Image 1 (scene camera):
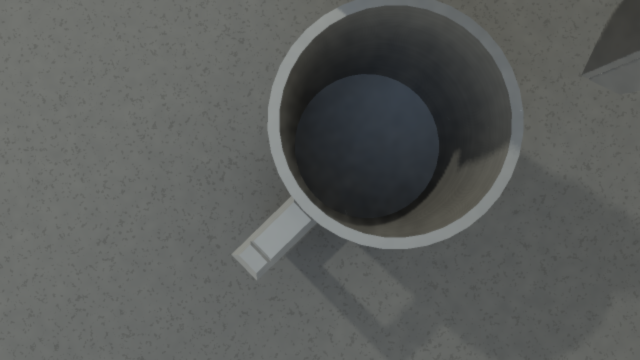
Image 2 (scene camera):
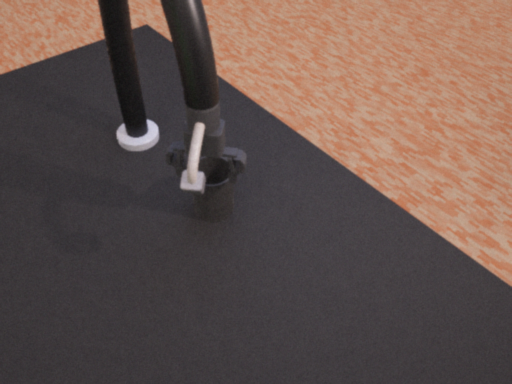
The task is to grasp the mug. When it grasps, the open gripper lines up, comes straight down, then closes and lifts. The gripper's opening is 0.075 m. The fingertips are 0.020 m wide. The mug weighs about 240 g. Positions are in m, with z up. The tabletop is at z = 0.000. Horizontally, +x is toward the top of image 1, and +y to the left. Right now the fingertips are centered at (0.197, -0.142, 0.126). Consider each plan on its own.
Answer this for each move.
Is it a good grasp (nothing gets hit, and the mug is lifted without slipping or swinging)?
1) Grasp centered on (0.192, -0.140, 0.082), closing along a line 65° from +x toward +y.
No.
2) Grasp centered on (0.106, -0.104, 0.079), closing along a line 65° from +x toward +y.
Yes.
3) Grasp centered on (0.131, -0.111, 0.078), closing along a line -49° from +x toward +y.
Yes.
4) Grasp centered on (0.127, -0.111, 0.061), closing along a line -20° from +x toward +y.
Yes.
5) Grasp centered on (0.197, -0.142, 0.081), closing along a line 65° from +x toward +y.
No.
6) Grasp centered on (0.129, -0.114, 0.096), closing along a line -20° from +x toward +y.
Yes.
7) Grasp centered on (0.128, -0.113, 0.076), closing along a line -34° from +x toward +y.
Yes.
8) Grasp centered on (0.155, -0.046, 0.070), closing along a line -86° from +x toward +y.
No.
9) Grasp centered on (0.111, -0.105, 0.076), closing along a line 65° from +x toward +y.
Yes.
